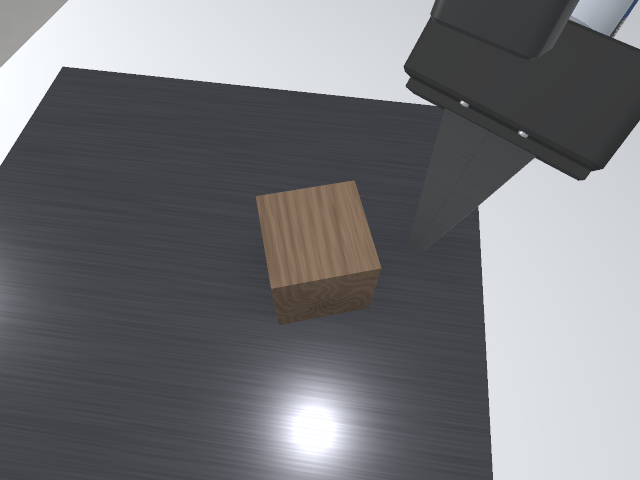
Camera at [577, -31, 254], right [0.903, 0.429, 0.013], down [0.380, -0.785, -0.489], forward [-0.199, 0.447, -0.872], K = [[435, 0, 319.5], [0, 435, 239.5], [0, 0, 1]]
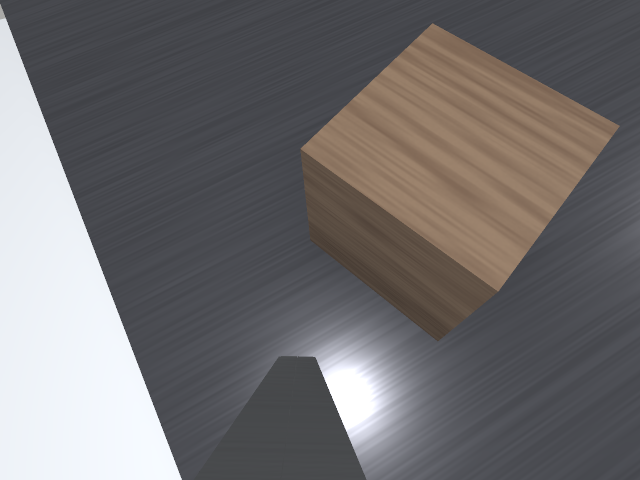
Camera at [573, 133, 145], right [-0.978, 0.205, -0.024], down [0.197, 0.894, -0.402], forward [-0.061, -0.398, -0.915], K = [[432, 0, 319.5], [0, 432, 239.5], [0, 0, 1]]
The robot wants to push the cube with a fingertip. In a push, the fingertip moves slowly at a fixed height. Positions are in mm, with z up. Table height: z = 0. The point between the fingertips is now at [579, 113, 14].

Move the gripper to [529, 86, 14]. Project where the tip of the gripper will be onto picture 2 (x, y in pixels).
[432, 247]

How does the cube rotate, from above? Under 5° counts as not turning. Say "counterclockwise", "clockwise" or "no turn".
counterclockwise
